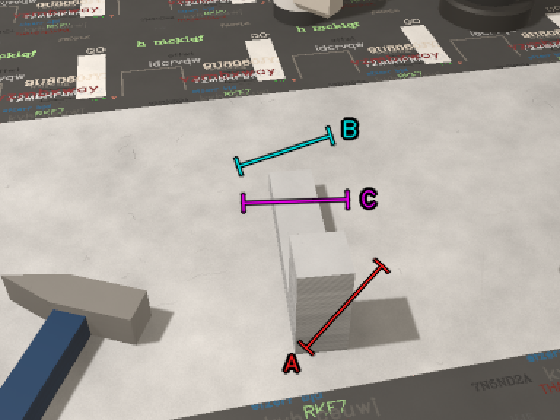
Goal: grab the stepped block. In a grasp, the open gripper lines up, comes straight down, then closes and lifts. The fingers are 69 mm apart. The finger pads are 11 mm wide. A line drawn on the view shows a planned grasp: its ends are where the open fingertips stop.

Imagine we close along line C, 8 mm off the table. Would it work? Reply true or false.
true
